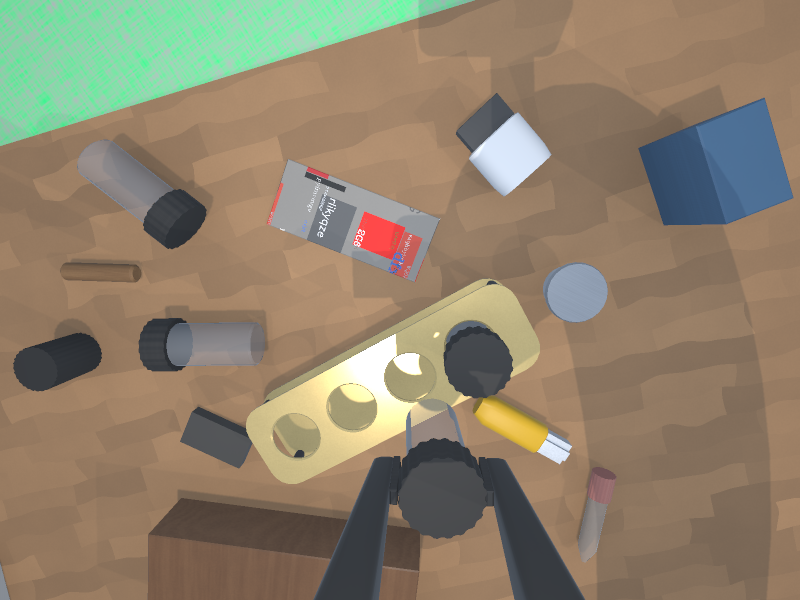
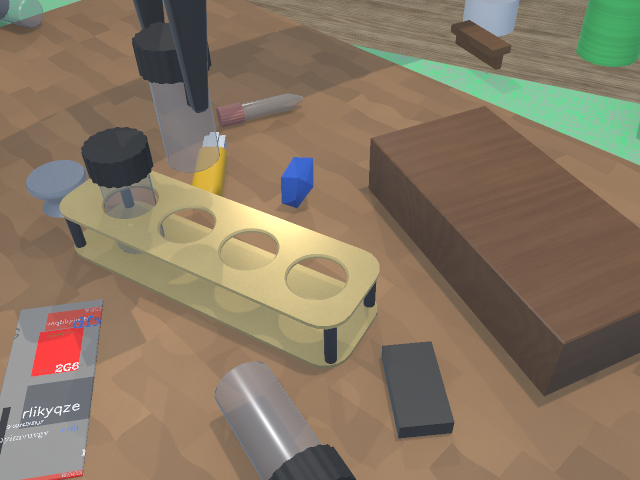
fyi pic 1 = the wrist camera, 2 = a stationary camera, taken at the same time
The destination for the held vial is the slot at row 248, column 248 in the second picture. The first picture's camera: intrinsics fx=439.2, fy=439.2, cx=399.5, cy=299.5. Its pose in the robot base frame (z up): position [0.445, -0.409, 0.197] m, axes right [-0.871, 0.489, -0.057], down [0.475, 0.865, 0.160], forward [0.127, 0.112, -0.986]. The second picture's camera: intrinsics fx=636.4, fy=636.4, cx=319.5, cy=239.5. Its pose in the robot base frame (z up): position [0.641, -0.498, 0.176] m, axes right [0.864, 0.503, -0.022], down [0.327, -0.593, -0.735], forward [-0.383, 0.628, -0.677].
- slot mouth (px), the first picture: (351, 408)
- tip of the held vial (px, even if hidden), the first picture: (431, 422)
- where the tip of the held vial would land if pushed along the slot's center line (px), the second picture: (202, 202)
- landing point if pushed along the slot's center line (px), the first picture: (430, 400)
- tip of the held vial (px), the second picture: (194, 159)
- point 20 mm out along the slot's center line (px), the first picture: (344, 426)

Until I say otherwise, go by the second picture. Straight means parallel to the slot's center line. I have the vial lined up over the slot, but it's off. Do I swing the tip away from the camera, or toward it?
Away from the camera.

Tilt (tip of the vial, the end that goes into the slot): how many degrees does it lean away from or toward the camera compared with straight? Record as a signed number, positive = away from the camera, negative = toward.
-3°

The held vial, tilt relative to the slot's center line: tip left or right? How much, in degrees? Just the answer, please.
right, 1°
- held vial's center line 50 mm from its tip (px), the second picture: (171, 45)

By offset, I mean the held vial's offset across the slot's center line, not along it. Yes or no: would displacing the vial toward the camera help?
Yes
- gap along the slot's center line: 23.2 mm
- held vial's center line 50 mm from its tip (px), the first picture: (441, 491)

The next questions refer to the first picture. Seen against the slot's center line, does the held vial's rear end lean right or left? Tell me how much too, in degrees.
right, 3°

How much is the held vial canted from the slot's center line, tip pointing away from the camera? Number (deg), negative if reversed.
+1
